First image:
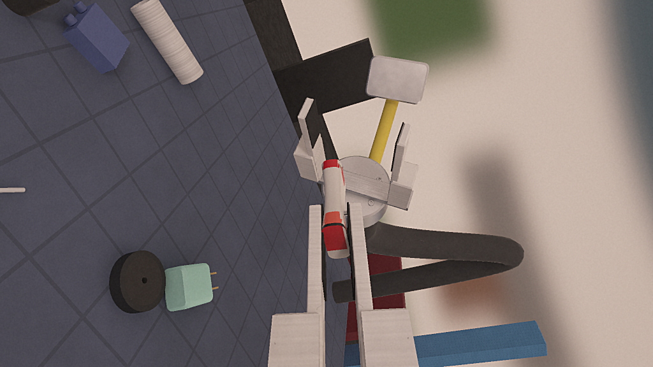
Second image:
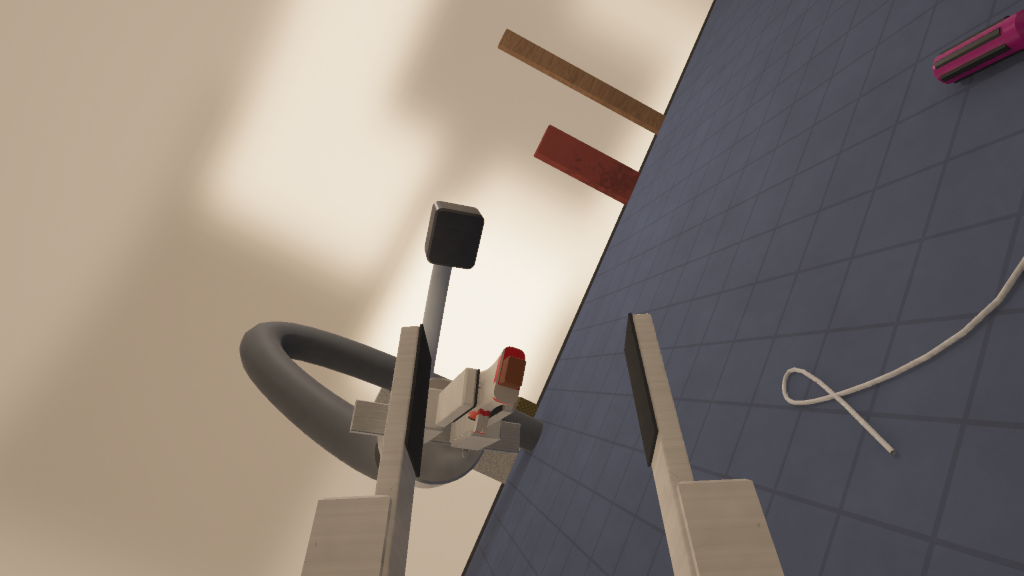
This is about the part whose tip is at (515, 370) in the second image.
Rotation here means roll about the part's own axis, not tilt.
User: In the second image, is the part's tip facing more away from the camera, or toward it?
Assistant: toward
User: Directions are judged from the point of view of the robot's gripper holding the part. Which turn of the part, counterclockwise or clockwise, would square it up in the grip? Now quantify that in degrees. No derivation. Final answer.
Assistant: 7 degrees clockwise
